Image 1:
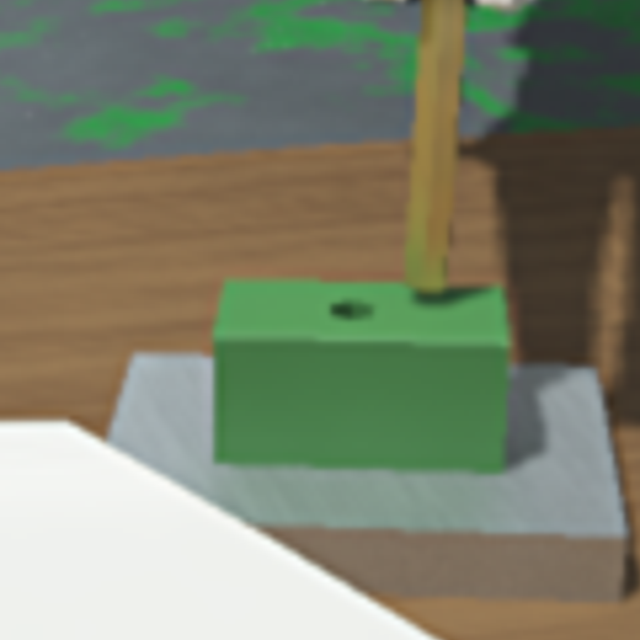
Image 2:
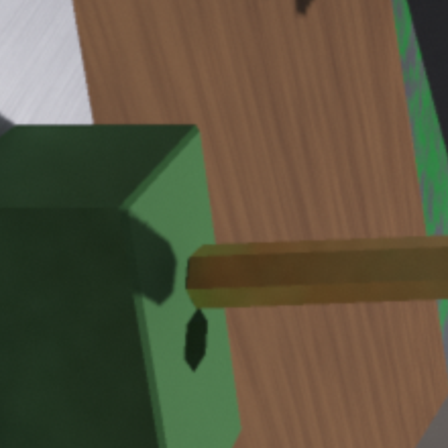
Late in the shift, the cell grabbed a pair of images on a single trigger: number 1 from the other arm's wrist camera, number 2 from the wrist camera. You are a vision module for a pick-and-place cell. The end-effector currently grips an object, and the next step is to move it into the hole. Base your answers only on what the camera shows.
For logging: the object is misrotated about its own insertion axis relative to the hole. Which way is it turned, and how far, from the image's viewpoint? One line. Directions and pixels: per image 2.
clockwise 8 degrees
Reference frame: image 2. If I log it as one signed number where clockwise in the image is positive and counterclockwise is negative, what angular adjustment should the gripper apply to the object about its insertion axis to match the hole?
-8°
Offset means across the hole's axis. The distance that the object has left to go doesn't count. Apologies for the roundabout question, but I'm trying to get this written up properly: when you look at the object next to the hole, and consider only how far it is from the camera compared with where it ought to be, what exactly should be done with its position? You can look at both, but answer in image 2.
Move it farther from the camera
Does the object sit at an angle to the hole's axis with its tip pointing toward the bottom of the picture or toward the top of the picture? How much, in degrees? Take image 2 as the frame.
Down, 2 deg
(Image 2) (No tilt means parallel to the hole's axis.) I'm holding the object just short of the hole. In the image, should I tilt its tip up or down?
Up
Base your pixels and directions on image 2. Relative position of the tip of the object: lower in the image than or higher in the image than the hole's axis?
Higher
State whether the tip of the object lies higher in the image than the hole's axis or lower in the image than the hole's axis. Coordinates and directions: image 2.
Higher
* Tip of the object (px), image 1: (425, 284)
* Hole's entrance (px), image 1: (352, 310)
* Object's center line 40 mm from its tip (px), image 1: (443, 22)
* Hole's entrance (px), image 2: (196, 339)
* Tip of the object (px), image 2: (195, 276)
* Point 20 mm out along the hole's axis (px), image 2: (370, 339)
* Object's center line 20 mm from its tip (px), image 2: (379, 269)
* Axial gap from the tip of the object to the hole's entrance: 0.0028 m
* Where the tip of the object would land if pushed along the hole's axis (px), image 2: (170, 276)
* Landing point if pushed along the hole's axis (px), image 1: (424, 301)
